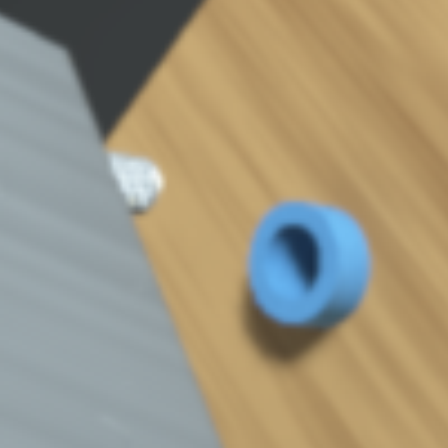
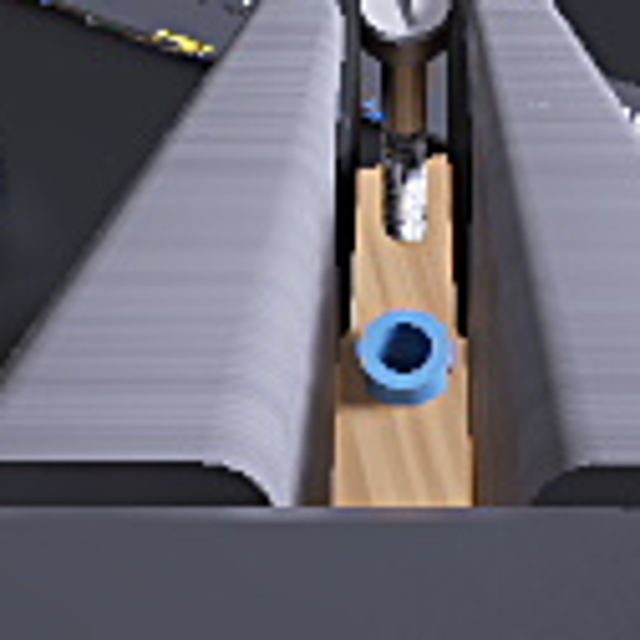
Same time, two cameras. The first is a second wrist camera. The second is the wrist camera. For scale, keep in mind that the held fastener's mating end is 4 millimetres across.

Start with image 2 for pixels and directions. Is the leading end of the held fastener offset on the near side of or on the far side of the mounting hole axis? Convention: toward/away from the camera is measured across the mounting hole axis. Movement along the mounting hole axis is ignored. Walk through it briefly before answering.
Image 2: tip at (403, 225), mounting hole at (403, 347)
Image 1: tip at (141, 187), mounting hole at (292, 261)
Let g be the gap along the axis, d the offset away from image 2's camera, and s the offset to the right in image 2
s ≈ -0.1 mm
In image 2 it looks 10.5 mm out along the axis: 0.53 g + 0.85 d = 10.5
In image 1 it looks -3.1 mm across the axis (down is positive): -0.78 d - 0.63 s = -3.1
Solving: g = 13.3 mm, d = 4.1 mm
Final answer: Far side
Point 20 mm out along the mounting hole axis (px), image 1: (88, 223)
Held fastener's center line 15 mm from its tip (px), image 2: (404, 114)
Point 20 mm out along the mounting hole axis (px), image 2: (404, 216)
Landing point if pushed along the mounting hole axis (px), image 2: (402, 310)
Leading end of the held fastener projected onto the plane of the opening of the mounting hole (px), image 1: (271, 213)
